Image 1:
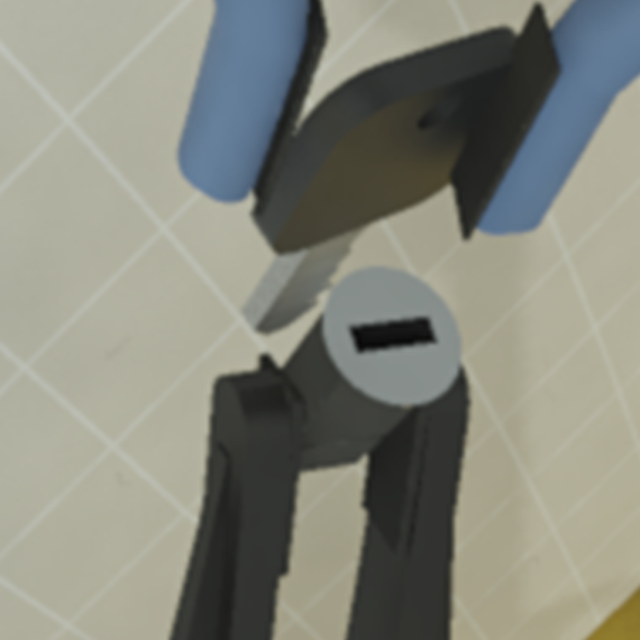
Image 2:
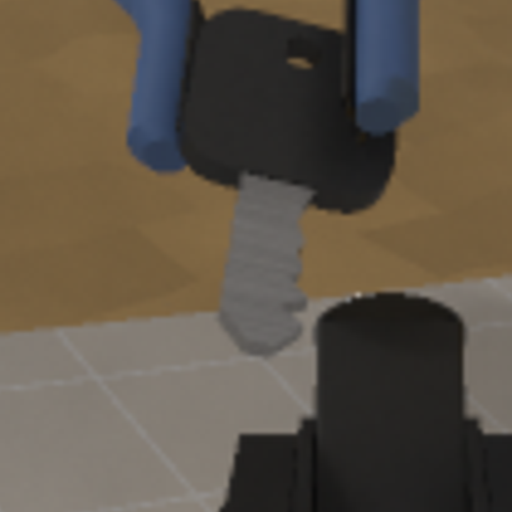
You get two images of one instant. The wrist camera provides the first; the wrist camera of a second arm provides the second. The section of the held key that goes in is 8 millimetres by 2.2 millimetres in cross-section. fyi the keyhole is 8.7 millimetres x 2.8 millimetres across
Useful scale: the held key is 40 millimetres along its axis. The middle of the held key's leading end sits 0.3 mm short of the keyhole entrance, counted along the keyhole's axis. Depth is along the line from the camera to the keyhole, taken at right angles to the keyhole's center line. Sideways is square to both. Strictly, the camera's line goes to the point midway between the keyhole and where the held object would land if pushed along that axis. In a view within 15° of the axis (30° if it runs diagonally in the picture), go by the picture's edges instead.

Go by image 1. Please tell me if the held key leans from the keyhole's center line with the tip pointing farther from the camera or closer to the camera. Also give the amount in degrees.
5.3° closer
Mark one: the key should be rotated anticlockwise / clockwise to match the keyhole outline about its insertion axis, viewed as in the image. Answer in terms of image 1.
clockwise
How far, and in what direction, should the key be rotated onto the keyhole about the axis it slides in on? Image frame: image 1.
15.4 degrees clockwise
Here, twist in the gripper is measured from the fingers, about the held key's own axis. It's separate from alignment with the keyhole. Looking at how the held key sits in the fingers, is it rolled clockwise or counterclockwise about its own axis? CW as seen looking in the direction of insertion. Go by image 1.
Counterclockwise
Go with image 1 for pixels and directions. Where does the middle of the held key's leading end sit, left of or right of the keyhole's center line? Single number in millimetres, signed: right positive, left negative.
-10
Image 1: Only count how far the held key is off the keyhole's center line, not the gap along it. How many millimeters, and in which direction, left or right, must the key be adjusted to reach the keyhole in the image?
10 mm, right
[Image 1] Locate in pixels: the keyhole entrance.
[393, 334]
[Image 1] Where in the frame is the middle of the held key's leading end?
[270, 322]
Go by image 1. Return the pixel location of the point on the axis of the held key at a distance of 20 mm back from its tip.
[350, 207]
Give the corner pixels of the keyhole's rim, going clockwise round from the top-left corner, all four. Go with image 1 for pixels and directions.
[347, 326], [428, 315], [437, 343], [356, 354]
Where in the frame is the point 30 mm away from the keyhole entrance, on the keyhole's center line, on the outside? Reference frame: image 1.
[523, 181]
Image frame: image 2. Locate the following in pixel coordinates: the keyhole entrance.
[390, 336]
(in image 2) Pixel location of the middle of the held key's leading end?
[258, 349]
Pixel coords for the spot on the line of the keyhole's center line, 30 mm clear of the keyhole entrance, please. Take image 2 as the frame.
[390, 78]
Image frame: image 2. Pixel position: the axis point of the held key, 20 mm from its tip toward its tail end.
[281, 181]
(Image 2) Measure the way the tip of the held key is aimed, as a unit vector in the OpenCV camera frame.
[-0.07, 0.69, -0.72]
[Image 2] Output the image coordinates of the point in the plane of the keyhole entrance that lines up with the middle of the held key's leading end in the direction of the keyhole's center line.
[258, 352]
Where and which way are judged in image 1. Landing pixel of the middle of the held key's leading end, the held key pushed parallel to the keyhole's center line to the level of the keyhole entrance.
[269, 323]
